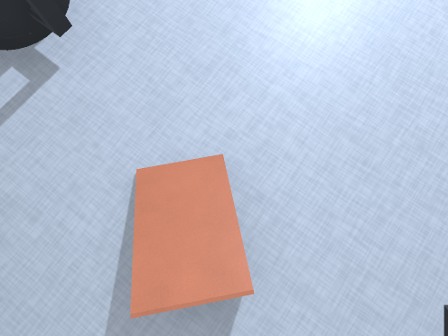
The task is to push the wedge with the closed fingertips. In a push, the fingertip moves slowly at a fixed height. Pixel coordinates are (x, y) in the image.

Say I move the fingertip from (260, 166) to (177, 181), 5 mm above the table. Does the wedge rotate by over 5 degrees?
Yes.
